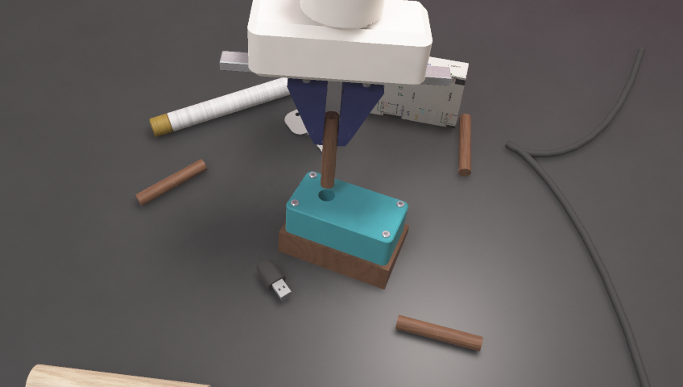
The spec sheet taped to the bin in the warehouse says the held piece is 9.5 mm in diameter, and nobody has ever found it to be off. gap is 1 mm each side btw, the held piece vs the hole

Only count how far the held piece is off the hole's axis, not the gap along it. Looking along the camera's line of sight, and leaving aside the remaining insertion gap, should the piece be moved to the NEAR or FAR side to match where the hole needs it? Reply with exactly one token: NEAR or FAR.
NEAR

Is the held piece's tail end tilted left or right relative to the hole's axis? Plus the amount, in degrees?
1° left

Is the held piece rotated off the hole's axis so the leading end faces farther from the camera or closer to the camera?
closer

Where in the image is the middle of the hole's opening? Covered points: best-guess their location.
(326, 195)

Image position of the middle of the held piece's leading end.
(327, 184)

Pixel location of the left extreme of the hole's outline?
(318, 194)

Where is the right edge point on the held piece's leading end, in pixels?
(334, 184)

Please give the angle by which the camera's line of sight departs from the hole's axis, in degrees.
46

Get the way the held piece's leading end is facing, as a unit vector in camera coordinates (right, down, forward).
[-0.06, 0.77, 0.64]

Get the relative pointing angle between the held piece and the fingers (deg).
5

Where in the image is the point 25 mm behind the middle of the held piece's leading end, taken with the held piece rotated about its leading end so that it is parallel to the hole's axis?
(329, 156)

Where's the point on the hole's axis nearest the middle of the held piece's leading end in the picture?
(327, 186)

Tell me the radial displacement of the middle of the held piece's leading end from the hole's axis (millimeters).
2.0
